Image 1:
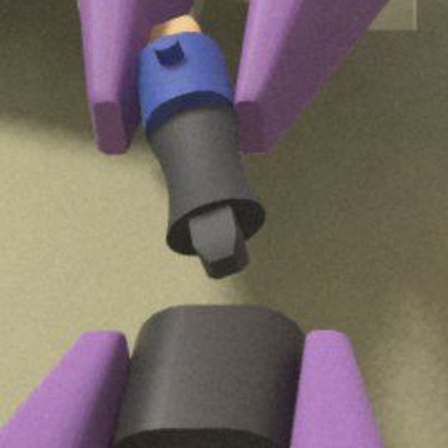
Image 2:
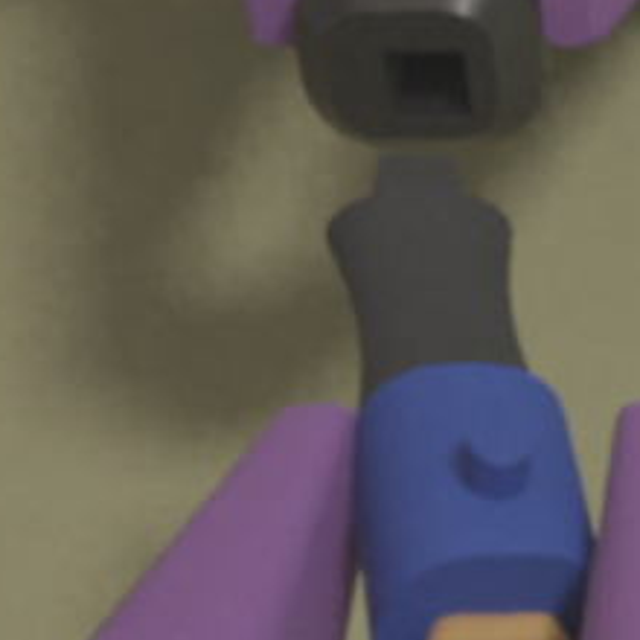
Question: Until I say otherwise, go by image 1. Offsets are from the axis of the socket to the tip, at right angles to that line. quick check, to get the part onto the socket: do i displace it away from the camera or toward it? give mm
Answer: away from the camera, 1.0 mm
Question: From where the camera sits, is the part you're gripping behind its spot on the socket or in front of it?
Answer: In front
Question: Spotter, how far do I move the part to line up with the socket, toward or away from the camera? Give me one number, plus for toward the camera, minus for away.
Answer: -1.0 mm
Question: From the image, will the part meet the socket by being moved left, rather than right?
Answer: No
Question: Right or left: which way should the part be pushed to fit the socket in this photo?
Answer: It should be pushed to the right.
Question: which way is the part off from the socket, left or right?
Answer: left
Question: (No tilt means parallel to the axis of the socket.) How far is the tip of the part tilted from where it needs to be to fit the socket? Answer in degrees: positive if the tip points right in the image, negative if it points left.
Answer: +14.4°
